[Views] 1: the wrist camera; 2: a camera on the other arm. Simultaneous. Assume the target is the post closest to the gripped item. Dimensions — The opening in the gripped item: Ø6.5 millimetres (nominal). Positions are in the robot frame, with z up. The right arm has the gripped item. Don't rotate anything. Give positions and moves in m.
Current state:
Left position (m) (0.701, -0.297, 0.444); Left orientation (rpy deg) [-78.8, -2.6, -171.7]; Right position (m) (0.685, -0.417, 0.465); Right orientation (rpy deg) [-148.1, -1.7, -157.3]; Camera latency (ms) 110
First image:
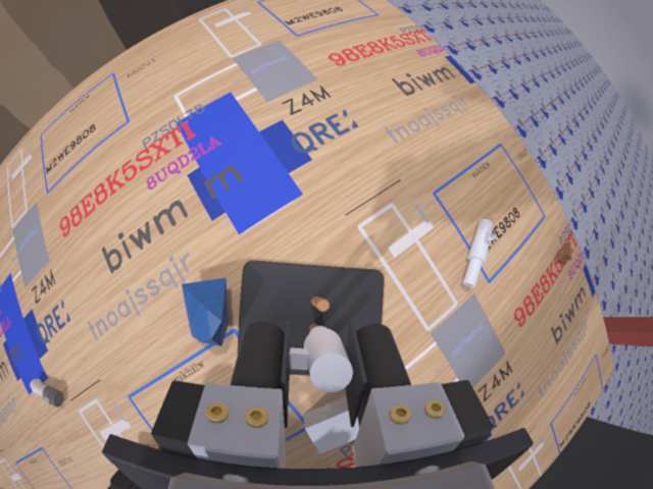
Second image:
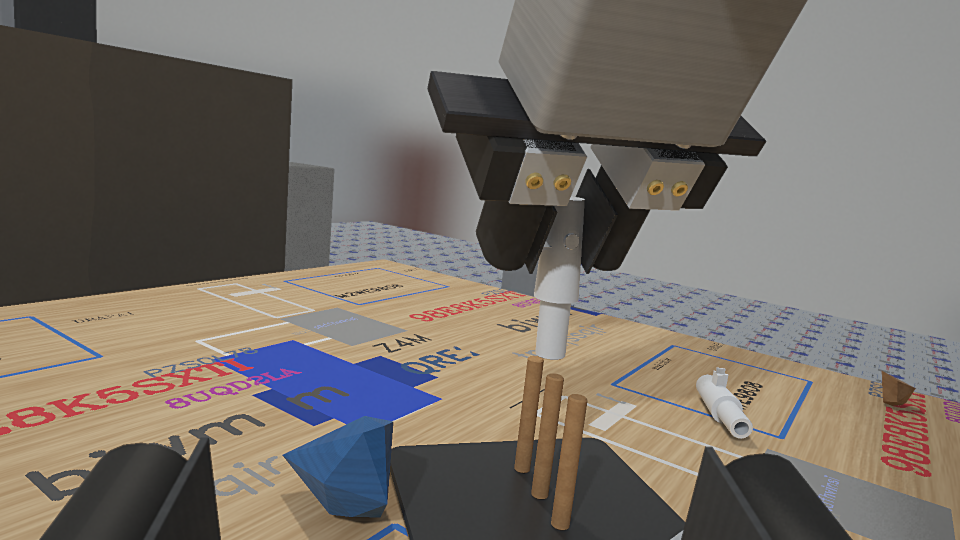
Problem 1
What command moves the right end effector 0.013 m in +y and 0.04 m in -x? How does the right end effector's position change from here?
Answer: (-0.040, 0.013, 0.000)
